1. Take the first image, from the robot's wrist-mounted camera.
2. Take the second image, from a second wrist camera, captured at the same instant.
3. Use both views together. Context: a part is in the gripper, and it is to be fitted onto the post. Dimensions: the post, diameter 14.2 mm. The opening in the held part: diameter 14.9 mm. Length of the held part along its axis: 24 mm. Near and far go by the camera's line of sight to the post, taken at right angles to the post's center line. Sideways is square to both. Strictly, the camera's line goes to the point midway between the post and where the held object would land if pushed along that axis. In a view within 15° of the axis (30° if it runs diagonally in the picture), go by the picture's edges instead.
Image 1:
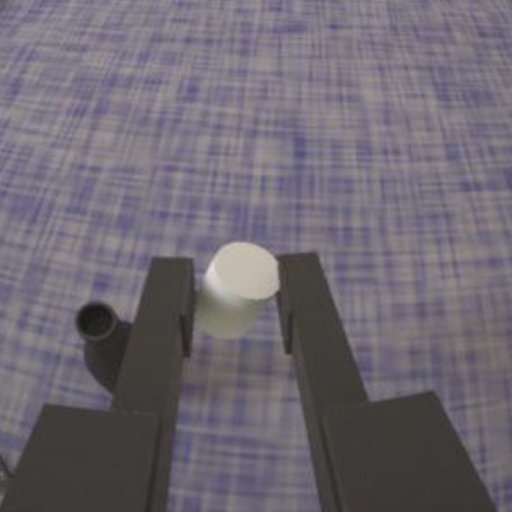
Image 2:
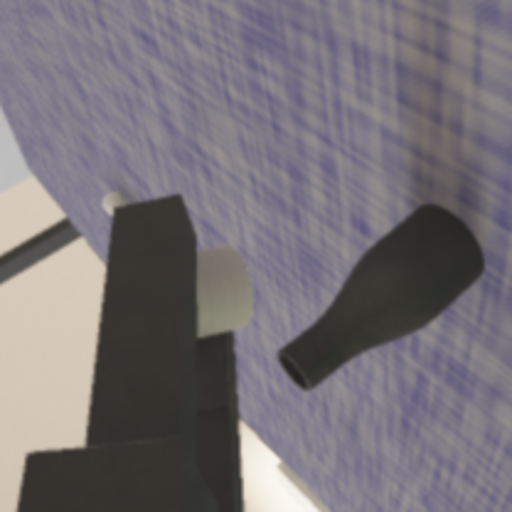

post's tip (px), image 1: [95, 320]
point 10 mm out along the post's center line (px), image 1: [87, 308]
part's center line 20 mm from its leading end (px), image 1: [244, 276]
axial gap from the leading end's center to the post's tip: 6.9 mm
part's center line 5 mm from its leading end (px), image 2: [214, 290]
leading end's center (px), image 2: [234, 285]
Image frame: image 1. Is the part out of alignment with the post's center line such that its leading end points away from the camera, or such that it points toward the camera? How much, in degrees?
toward, 1°
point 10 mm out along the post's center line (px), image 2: [263, 394]
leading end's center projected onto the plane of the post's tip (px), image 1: [222, 319]
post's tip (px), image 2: [292, 371]
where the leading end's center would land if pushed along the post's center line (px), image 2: [258, 268]
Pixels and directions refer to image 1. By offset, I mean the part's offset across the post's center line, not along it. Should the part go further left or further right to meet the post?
left
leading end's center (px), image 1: [221, 312]
